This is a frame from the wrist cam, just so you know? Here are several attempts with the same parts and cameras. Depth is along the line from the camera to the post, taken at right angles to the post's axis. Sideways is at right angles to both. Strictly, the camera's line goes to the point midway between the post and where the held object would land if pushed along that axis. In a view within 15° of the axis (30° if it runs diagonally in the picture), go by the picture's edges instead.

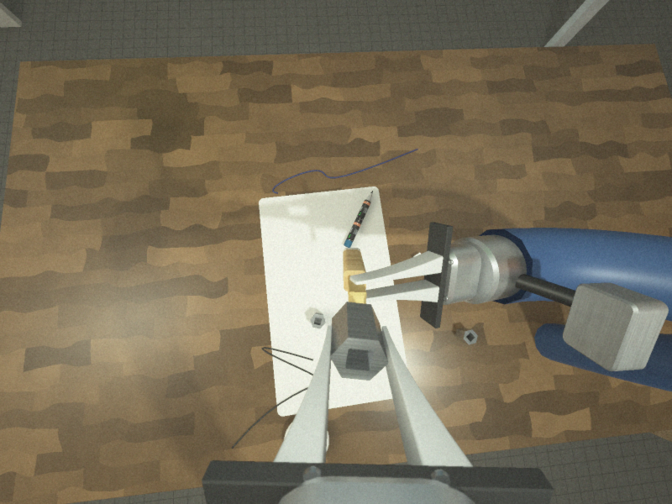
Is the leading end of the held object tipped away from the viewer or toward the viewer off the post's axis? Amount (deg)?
5 degrees toward
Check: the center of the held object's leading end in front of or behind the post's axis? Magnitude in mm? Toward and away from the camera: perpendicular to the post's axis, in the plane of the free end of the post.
0 mm
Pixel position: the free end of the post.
[357, 301]

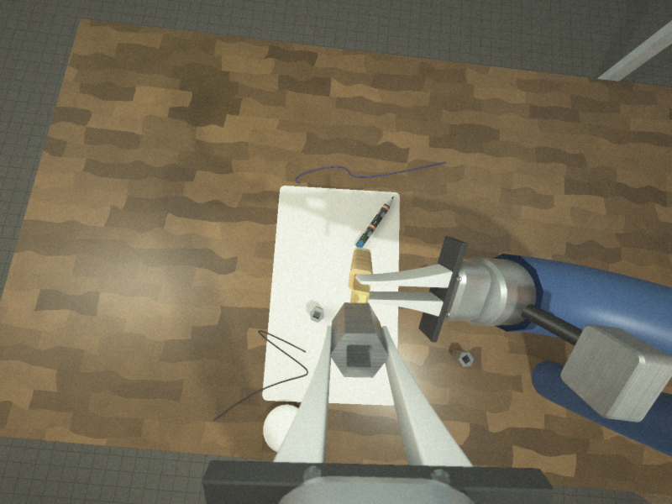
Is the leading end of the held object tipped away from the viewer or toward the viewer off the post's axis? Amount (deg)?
0 degrees
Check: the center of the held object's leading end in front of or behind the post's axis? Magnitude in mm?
2 mm behind
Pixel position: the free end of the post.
[359, 300]

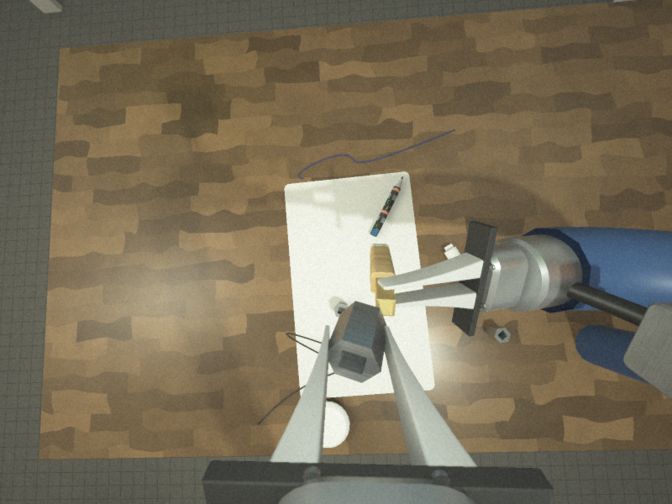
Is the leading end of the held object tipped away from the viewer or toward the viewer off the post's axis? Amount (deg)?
6 degrees toward
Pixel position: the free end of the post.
[385, 309]

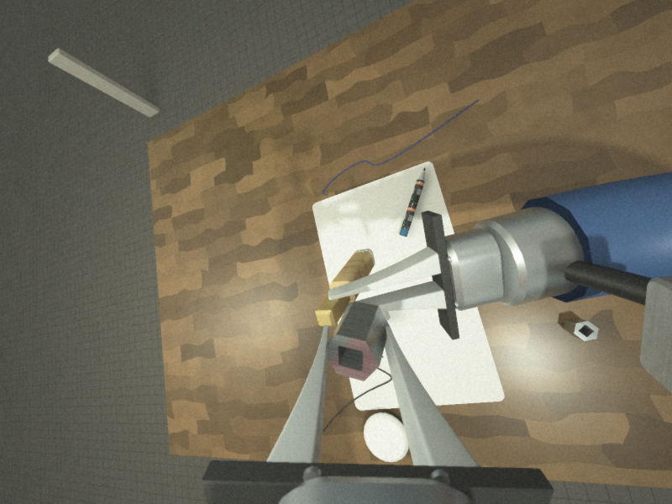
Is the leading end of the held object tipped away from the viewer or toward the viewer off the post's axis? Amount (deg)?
0 degrees
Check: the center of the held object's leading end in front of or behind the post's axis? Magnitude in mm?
17 mm in front
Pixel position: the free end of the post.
[324, 320]

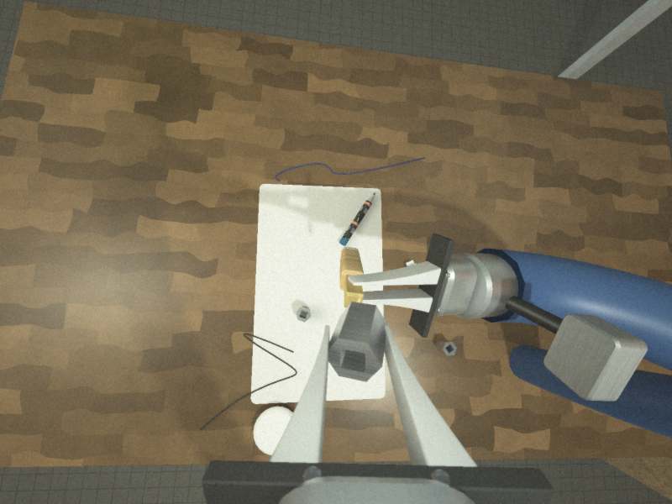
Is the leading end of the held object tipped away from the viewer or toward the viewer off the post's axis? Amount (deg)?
5 degrees toward
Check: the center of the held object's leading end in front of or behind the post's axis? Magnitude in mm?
0 mm
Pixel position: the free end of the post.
[353, 302]
